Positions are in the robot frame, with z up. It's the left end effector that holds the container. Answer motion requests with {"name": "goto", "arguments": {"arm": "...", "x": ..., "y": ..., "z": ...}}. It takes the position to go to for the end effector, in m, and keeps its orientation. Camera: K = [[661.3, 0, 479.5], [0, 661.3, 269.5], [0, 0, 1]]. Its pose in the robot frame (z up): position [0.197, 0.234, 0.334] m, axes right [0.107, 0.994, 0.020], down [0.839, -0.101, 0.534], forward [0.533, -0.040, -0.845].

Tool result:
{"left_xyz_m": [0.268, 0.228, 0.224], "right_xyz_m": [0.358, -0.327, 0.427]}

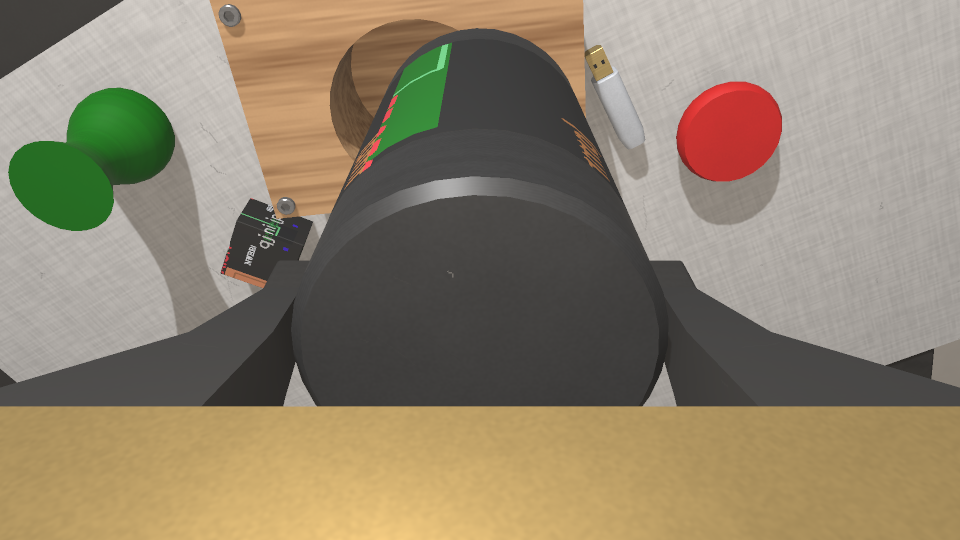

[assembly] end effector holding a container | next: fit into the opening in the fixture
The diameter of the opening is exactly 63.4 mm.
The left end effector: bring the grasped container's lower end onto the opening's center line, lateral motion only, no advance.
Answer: {"name": "goto", "arguments": {"arm": "left", "x": 0.271, "y": 0.206, "z": 0.224}}

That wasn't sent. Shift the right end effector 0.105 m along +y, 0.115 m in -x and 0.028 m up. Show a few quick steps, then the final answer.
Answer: Now at [0.358, -0.327, 0.427]
Move by [-0.115, 0.105, 0.028]
x: 0.358 - 0.115 = 0.243
y: -0.327 + 0.105 = -0.222
z: 0.427 + 0.028 = 0.455
Answer: {"name": "goto", "arguments": {"arm": "right", "x": 0.243, "y": -0.222, "z": 0.455}}
